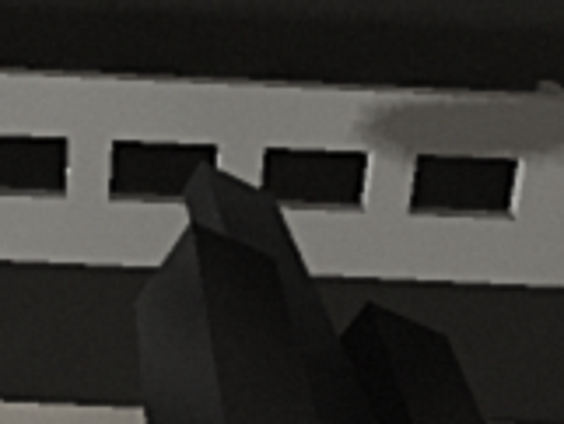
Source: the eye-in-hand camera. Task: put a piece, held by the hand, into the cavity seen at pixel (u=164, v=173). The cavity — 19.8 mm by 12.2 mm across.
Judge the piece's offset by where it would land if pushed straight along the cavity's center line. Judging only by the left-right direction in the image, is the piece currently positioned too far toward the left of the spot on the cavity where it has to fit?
No
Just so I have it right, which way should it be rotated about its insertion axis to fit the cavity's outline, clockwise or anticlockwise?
Anticlockwise
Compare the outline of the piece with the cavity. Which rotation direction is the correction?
Counterclockwise
